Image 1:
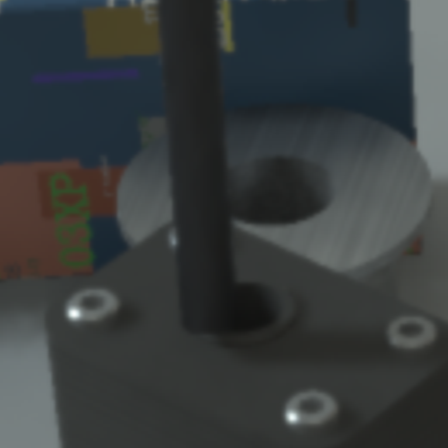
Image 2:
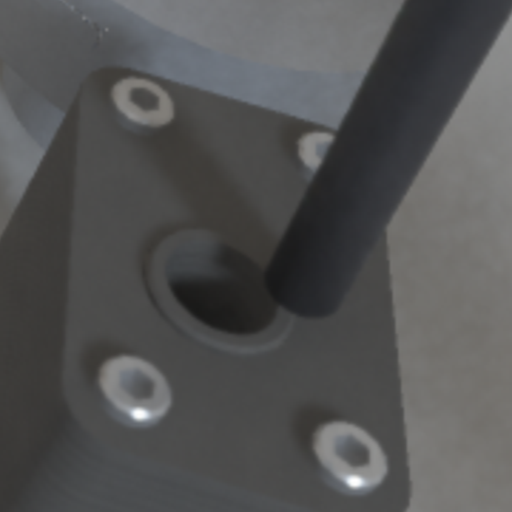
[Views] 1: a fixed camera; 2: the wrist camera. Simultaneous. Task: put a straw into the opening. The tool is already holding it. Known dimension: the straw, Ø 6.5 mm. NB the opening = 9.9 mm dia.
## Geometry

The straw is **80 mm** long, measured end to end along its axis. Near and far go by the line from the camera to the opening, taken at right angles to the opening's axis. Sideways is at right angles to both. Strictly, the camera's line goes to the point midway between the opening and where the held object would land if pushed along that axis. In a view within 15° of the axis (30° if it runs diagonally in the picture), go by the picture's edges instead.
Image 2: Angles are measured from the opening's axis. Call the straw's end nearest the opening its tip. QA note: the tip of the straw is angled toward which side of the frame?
Right
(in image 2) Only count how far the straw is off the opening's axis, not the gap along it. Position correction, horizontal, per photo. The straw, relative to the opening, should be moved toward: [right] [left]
Left
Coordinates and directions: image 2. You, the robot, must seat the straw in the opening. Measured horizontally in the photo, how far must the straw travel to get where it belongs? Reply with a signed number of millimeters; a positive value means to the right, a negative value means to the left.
-5 mm
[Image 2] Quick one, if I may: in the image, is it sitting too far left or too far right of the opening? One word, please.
right
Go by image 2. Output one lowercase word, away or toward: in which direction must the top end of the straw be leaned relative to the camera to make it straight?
away
